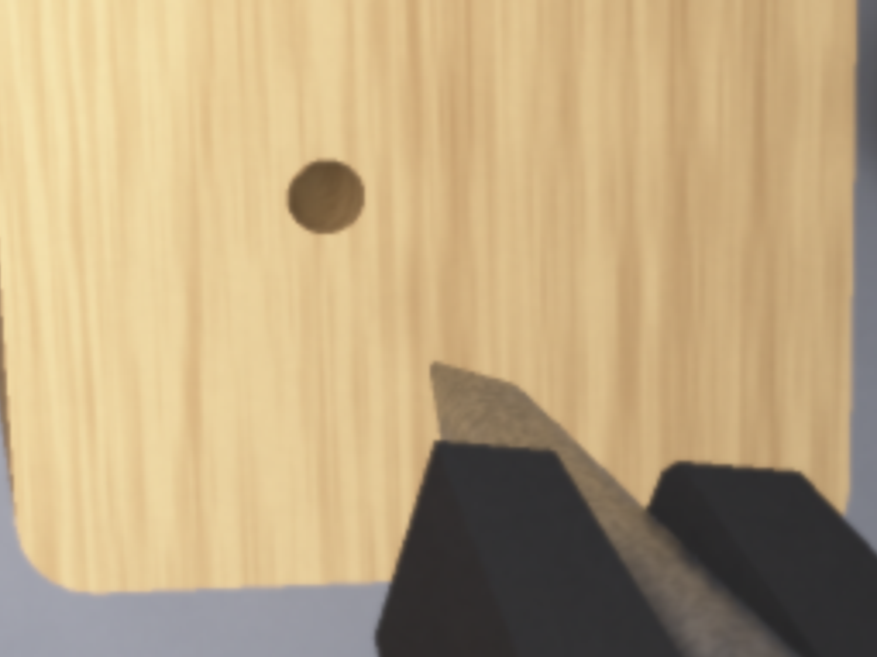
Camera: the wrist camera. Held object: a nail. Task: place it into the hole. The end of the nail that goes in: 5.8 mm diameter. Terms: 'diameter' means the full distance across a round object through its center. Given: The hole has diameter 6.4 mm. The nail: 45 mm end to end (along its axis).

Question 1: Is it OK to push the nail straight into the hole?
No. Move the nail 0.0040 m toward the top of the picture. Then push it straight in.
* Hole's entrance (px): [325, 197]
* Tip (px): [435, 368]
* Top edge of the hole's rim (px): [327, 159]
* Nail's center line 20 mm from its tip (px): [577, 521]
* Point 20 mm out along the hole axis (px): [412, 281]
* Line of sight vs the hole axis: 22.9 deg
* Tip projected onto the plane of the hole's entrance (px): [322, 243]
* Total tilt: 1.1 deg
